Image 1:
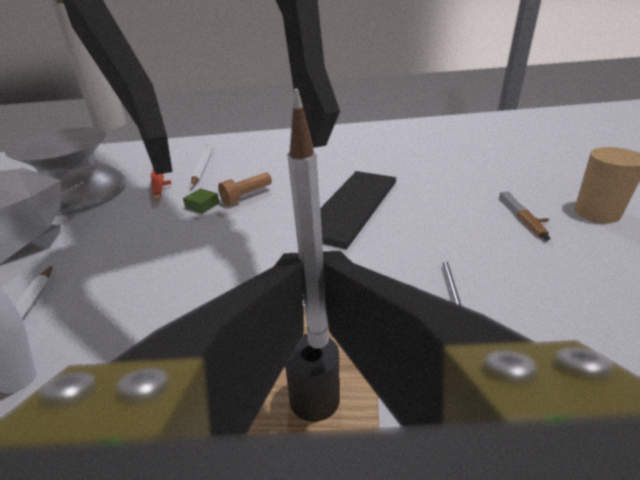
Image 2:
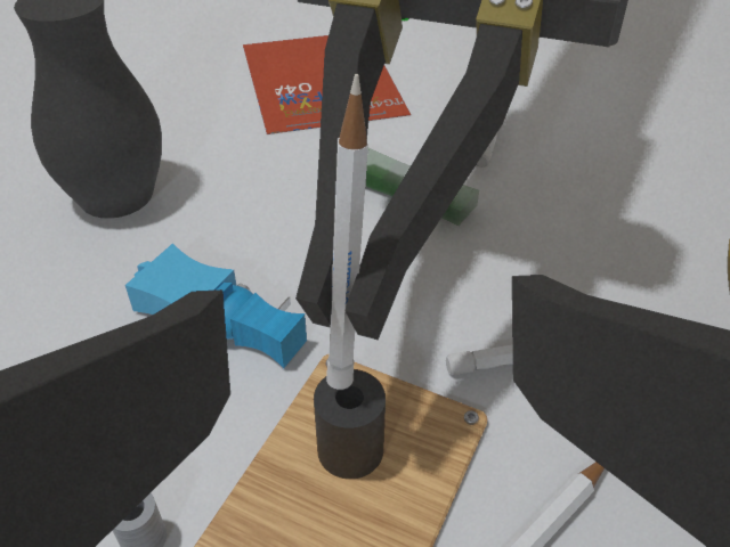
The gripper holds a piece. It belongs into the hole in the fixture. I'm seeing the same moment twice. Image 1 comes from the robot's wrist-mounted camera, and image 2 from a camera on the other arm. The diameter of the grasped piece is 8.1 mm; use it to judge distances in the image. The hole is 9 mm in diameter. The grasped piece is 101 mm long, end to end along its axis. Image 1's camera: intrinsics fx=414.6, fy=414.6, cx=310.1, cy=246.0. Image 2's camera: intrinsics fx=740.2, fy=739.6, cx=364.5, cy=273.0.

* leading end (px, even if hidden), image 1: (318, 341)
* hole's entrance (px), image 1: (311, 353)
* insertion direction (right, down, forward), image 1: [0.05, 0.83, 0.56]
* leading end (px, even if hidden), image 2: (339, 381)
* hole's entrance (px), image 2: (349, 397)
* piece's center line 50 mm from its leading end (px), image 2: (346, 254)
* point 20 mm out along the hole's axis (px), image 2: (348, 357)
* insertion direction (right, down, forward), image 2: [0.00, 0.72, 0.70]
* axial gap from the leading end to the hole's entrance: 6.9 mm
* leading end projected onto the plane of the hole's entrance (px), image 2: (340, 394)
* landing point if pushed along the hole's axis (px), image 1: (319, 352)

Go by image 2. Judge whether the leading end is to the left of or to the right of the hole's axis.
left

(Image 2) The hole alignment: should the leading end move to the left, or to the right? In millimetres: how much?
right, 3.0 mm

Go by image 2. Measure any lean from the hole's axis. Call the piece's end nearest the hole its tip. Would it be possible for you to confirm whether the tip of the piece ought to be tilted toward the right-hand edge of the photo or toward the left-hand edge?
It ought to be tilted toward the right-hand edge.

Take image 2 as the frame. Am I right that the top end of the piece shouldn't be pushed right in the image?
Yes

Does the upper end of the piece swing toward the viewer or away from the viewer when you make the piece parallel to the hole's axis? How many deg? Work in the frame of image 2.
toward, 5.5°

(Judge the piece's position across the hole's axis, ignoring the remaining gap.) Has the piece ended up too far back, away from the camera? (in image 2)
Yes

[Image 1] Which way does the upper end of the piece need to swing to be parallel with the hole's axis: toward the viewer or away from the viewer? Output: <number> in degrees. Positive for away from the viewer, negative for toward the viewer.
6.3

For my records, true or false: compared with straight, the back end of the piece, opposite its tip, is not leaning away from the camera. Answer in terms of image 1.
True
